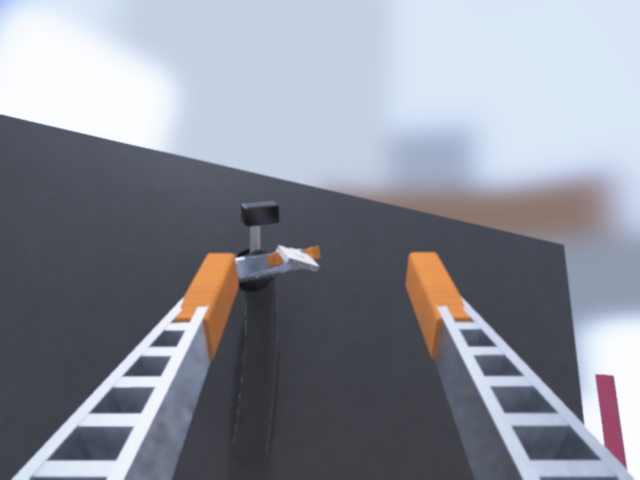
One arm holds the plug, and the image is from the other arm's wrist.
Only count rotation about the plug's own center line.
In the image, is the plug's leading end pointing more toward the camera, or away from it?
toward
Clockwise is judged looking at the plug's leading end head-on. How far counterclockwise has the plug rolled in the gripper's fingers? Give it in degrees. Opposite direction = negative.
-26
